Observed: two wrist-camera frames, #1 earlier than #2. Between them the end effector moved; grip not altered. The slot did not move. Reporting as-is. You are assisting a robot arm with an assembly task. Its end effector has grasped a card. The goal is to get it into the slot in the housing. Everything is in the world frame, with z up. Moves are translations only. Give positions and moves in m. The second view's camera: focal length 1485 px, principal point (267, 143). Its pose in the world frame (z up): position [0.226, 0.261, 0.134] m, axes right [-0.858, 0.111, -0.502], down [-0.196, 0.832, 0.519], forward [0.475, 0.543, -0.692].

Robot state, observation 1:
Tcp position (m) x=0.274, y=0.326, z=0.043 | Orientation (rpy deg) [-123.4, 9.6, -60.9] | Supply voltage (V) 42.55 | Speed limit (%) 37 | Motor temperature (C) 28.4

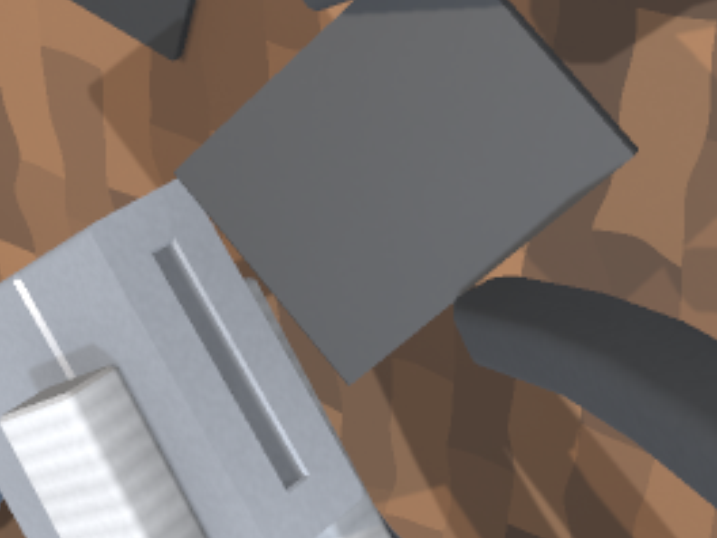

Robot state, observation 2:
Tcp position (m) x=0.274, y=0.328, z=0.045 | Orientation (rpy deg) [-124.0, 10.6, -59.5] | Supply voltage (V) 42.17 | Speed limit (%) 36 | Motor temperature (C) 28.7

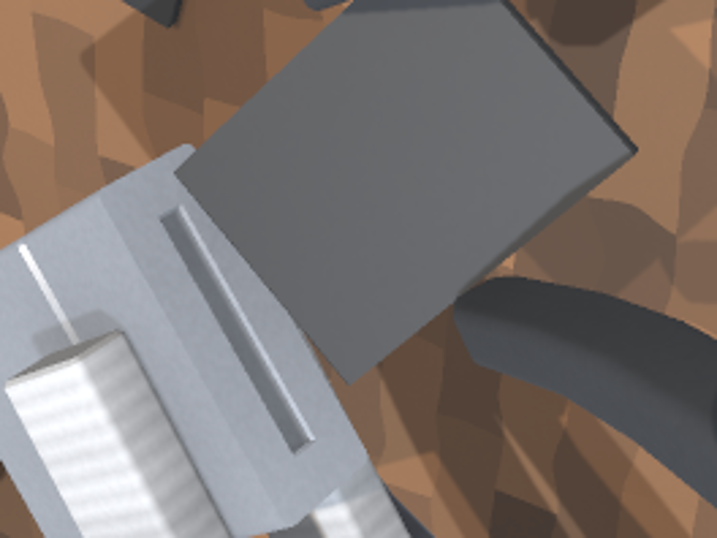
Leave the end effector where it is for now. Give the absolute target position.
x=0.274, y=0.328, z=0.045
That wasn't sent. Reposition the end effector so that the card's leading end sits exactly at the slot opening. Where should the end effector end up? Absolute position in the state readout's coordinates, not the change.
x=0.278, y=0.335, z=0.045
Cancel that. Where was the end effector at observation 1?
x=0.274, y=0.326, z=0.043
